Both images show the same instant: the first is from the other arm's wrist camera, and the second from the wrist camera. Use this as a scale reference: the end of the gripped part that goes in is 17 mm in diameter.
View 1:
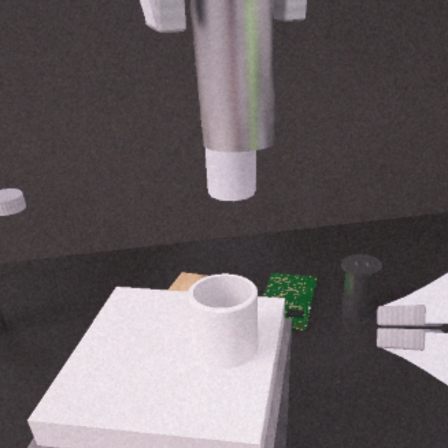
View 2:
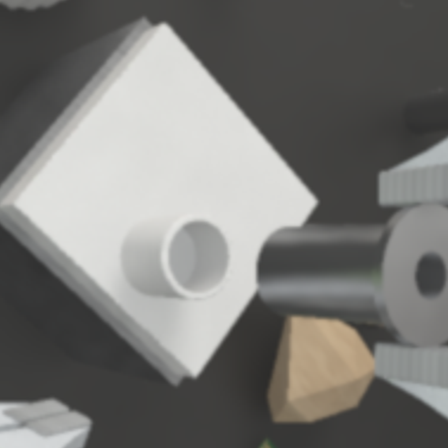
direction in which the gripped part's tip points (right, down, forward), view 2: [-0.57, -0.03, 0.82]
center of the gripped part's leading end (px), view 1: [240, 142]
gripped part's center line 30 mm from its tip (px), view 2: [416, 275]
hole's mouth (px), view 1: [222, 291]

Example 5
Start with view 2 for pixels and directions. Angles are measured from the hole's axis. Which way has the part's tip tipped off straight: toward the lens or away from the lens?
Toward the lens, by 5°.

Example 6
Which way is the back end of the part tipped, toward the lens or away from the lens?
Away from the lens
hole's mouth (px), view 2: [199, 256]
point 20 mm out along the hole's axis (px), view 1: [219, 228]

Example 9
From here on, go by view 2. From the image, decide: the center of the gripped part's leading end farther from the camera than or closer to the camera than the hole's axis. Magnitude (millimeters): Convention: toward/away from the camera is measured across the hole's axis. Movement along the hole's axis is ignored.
closer, 7.7 mm
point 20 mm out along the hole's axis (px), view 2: [248, 257]
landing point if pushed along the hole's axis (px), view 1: [244, 300]
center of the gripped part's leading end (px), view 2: [289, 271]
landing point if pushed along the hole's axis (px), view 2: [171, 268]
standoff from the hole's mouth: 43.9 mm

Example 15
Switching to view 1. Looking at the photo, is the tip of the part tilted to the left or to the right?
To the right.

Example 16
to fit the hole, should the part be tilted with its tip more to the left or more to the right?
left
